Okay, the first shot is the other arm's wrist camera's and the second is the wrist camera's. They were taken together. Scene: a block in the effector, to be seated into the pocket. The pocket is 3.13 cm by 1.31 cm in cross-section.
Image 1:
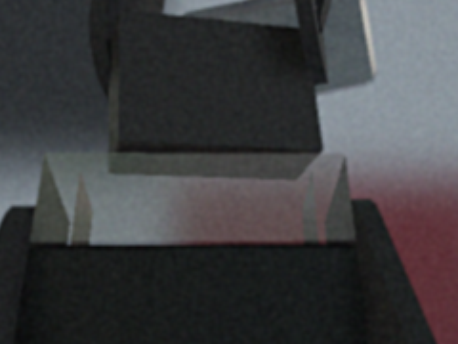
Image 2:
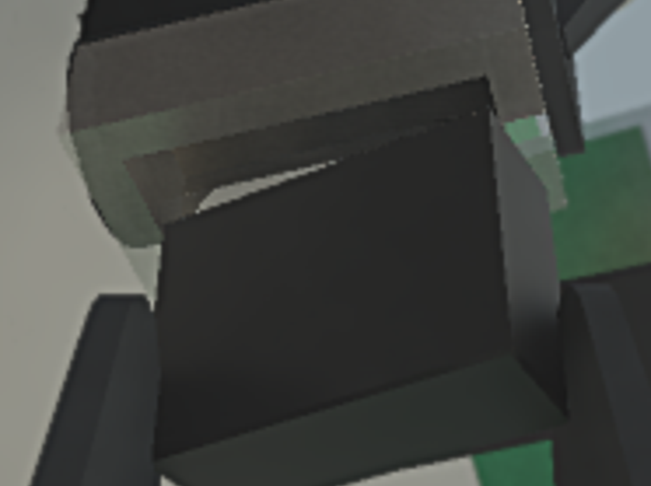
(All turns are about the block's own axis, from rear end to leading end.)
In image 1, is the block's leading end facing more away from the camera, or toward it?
toward
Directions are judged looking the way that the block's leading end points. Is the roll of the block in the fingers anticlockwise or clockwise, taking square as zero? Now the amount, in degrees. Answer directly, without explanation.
anticlockwise, 29°
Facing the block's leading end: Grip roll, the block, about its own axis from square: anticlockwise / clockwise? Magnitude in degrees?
clockwise, 29°
